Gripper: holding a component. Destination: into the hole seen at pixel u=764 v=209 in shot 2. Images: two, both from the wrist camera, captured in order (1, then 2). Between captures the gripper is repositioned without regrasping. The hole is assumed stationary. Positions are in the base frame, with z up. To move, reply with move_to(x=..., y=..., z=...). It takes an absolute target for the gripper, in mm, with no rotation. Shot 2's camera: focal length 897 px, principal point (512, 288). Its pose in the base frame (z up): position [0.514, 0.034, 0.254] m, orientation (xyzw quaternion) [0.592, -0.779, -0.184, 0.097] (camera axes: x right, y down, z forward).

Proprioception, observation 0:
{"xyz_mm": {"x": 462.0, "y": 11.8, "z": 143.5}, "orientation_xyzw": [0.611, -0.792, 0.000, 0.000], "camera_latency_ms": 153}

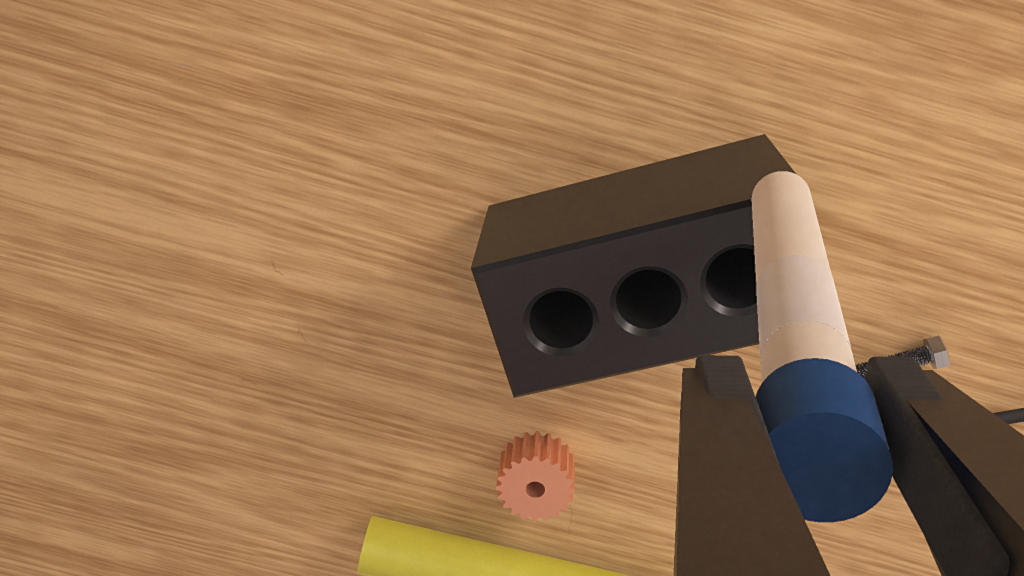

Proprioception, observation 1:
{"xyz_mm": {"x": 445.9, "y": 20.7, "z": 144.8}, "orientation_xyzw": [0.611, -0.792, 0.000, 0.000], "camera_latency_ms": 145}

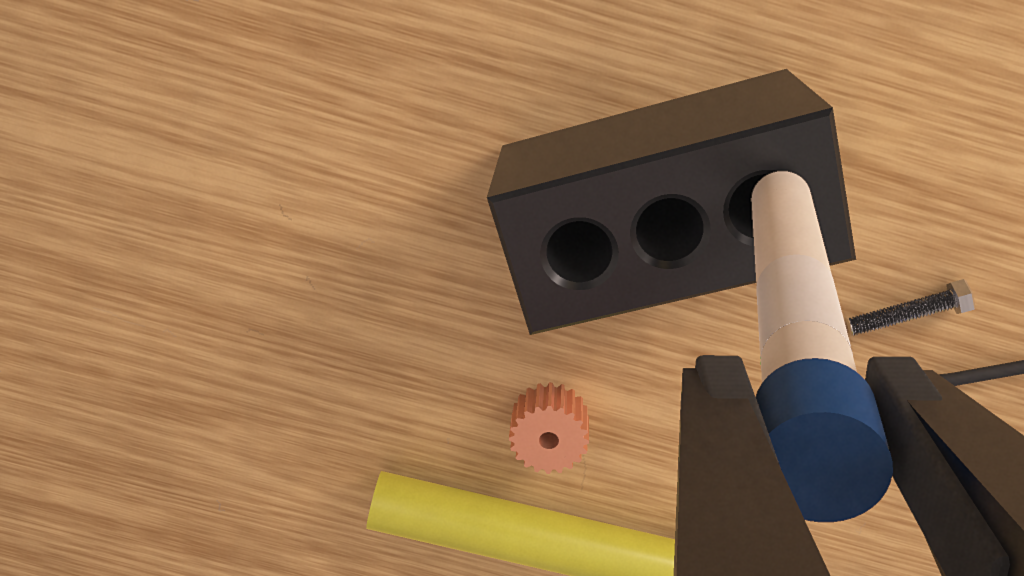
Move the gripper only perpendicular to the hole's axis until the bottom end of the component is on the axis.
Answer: move_to(x=442.6, y=24.2, z=144.8)
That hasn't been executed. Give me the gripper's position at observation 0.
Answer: {"x": 462.0, "y": 11.8, "z": 143.5}
